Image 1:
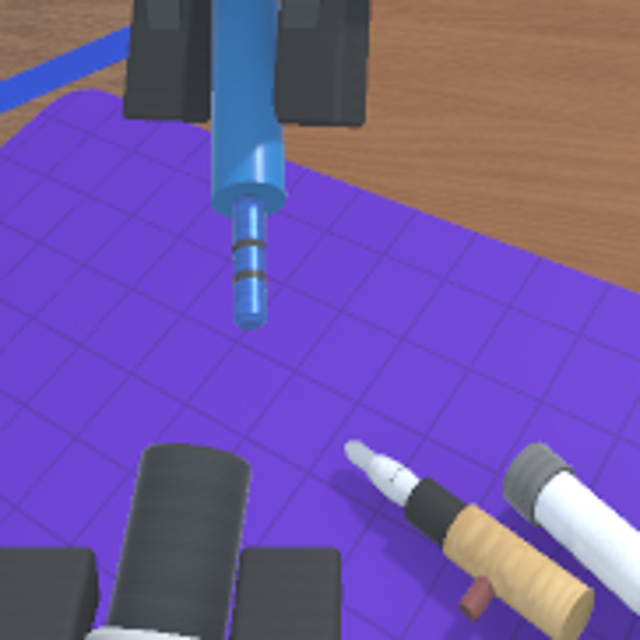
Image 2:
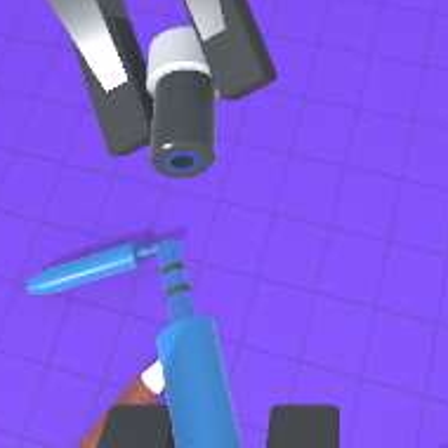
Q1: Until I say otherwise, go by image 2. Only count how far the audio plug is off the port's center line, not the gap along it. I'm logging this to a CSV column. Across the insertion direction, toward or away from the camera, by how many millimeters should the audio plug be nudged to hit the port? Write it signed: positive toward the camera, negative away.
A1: 2.2

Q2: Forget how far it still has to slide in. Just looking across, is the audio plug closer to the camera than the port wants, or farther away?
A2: farther away

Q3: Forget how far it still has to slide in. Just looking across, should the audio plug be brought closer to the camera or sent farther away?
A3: closer

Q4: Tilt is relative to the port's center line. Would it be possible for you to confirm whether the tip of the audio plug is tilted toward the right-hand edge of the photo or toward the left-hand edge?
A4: It is tilted toward the left-hand edge.

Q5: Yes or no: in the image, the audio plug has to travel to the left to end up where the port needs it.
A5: No

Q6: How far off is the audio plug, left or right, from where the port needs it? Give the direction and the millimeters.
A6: 1.8 mm left
